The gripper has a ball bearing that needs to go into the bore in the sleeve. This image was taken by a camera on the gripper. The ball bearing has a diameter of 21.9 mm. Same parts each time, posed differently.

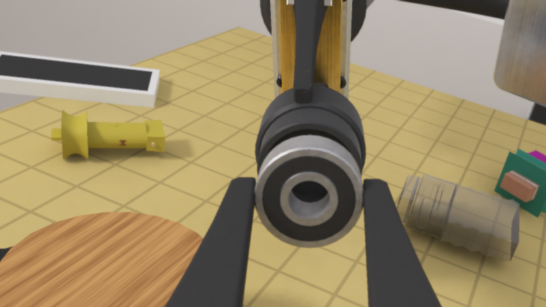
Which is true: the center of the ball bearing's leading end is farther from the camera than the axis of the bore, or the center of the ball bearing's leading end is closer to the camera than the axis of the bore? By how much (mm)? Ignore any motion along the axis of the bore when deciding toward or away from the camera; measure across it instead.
5.6 mm closer
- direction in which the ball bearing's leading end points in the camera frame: [-0.03, -0.39, 0.92]
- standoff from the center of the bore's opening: 17.8 mm

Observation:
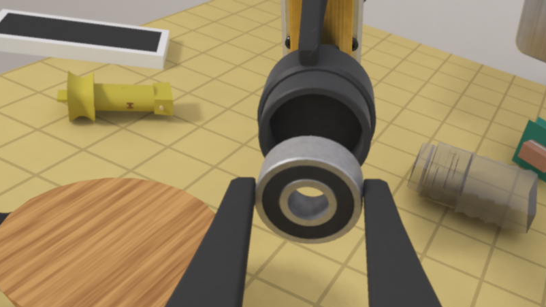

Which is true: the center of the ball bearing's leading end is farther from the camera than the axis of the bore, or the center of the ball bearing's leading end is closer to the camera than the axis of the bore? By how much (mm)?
3.5 mm farther
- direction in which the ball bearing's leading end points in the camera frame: [0.04, -0.59, 0.80]
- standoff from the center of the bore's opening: 12.2 mm

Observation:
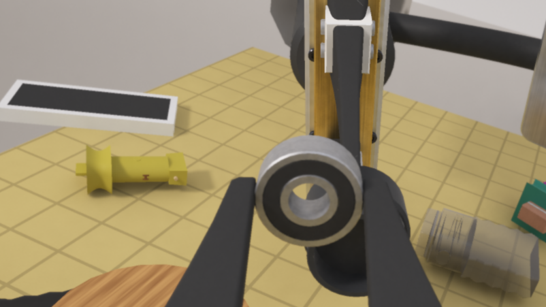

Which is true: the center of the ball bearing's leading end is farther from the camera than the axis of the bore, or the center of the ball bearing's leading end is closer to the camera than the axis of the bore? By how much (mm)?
26.2 mm closer
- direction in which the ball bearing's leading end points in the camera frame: [-0.03, -0.48, 0.88]
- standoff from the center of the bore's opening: 10.0 mm

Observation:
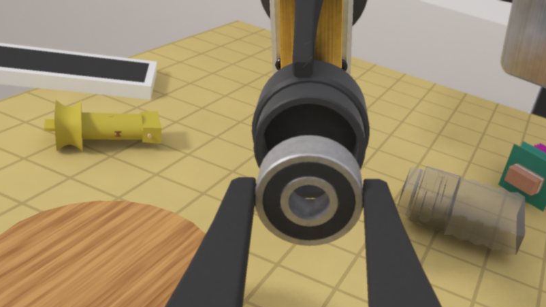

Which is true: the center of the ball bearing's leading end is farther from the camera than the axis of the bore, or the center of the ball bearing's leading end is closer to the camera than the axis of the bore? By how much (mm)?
2.1 mm farther
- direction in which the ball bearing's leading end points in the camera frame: [-0.03, -0.53, 0.85]
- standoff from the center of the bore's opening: 11.9 mm
